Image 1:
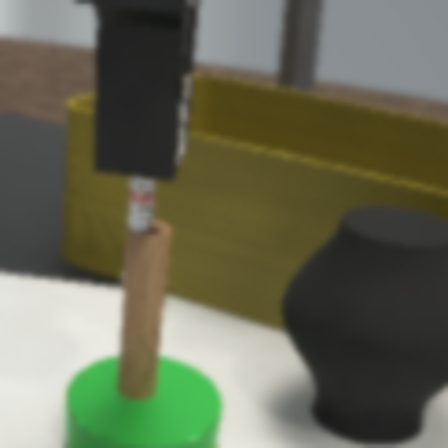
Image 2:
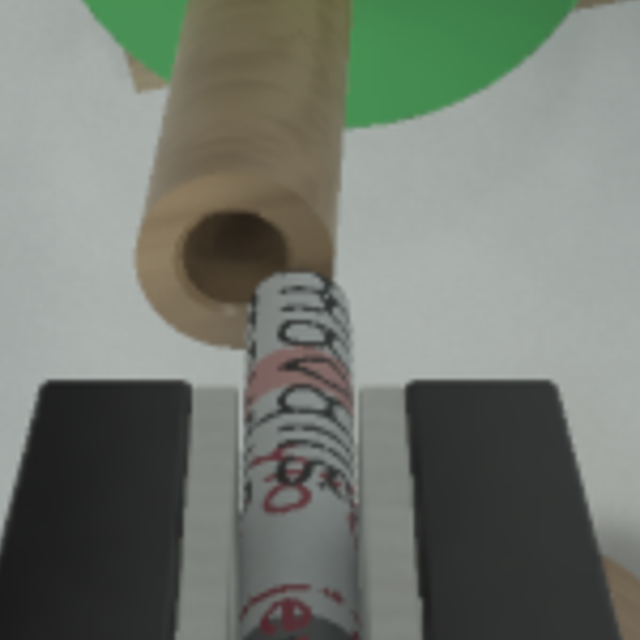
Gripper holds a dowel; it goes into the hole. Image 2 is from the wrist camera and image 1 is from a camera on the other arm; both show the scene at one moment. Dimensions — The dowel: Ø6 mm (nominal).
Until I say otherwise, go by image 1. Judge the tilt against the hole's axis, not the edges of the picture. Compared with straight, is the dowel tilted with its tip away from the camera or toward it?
It's tilted with its tip away from the camera.

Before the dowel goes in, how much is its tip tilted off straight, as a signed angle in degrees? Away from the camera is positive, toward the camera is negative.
+3°

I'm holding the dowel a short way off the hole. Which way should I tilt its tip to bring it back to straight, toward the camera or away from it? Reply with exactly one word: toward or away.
toward

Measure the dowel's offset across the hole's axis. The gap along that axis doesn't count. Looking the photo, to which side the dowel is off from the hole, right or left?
Left

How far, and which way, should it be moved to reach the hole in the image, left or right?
2 mm right

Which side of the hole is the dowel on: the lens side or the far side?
the lens side

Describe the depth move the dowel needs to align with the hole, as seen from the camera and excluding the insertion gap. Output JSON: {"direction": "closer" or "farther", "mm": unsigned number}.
{"direction": "farther", "mm": 4}
